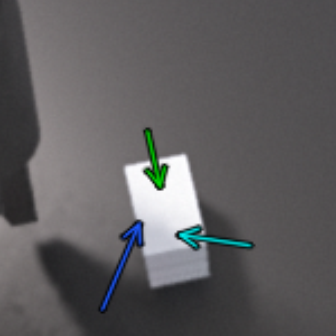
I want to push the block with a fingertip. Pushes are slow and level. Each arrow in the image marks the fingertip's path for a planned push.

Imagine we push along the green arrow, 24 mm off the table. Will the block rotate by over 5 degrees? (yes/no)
no
